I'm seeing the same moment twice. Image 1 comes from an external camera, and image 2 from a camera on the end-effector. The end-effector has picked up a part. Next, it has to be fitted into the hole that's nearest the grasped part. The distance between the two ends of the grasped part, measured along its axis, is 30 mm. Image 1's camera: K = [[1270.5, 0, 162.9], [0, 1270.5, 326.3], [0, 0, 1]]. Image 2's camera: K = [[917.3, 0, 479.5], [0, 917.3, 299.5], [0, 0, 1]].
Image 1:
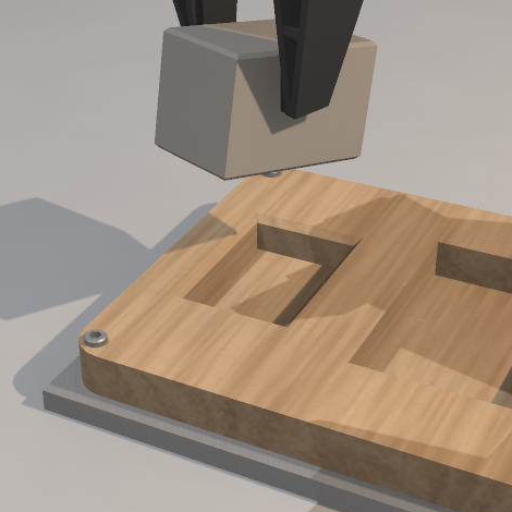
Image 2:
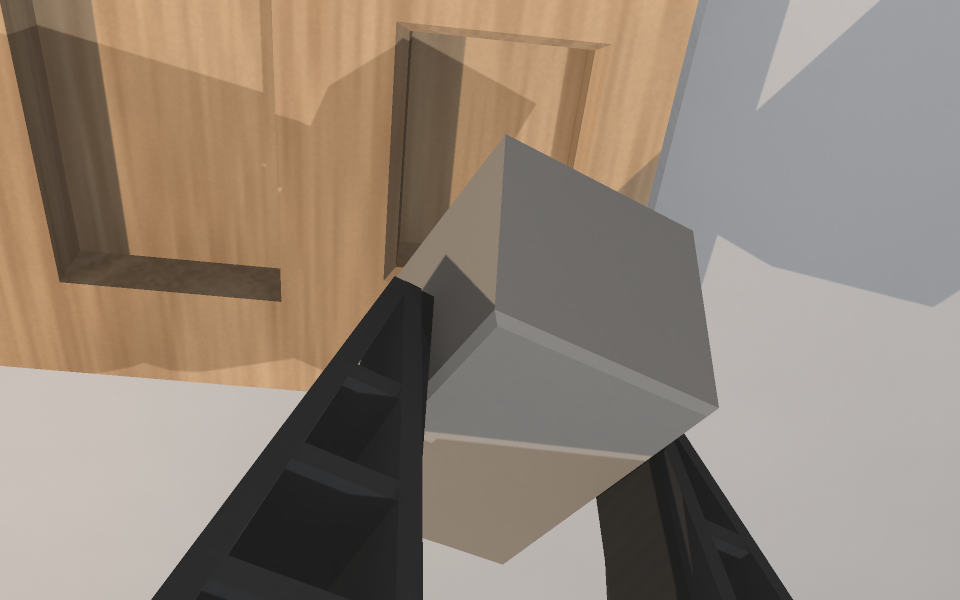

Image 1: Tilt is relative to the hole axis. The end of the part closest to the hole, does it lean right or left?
It leans left.
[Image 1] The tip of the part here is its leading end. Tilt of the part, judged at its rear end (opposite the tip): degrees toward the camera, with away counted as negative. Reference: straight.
-9°
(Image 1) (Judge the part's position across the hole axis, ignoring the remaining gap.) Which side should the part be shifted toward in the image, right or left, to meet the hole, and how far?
Right, 3 mm
